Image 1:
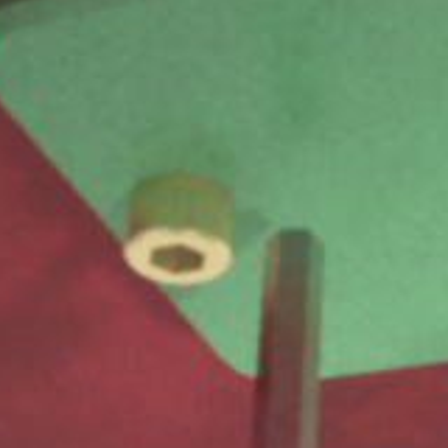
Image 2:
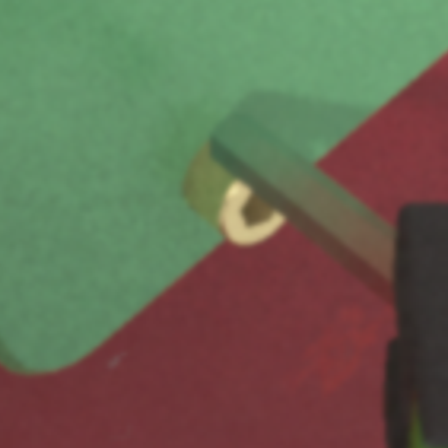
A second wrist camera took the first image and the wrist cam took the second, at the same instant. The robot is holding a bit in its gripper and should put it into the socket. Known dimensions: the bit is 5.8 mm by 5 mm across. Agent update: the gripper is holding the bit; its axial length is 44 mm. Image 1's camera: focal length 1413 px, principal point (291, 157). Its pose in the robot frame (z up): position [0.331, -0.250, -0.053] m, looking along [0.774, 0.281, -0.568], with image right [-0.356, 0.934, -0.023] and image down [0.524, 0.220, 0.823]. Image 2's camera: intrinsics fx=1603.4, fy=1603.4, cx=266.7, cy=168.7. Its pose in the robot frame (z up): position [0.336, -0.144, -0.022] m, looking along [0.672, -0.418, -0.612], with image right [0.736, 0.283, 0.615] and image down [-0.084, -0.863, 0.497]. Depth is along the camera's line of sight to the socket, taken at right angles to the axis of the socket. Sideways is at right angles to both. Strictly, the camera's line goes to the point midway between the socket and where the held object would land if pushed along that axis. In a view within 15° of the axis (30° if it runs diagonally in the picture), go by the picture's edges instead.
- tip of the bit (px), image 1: (295, 239)
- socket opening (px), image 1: (177, 259)
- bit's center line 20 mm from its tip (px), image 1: (284, 434)
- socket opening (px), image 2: (262, 203)
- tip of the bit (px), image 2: (227, 133)
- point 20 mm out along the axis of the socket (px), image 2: (387, 307)
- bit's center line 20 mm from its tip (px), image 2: (360, 241)
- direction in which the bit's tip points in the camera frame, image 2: [-0.63, -0.51, 0.58]
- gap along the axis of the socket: 0 mm
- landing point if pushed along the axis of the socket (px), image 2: (225, 132)
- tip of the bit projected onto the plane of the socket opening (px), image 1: (295, 237)
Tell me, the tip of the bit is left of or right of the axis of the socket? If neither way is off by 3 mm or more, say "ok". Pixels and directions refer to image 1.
right
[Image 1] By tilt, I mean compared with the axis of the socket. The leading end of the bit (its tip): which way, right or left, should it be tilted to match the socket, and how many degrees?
Left, 1.6°
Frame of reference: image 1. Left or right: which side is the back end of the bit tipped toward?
Left
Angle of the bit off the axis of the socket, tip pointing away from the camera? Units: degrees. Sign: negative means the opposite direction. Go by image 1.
-1.4
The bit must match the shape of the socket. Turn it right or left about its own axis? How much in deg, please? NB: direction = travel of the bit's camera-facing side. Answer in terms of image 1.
left, 20.5 degrees
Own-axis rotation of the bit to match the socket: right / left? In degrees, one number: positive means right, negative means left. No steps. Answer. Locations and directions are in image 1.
-20.5
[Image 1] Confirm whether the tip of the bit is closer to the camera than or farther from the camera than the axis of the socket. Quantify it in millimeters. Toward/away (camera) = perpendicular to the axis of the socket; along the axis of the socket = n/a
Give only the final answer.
closer, 5 mm
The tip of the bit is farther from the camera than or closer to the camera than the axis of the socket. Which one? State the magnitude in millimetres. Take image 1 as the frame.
closer, 5 mm
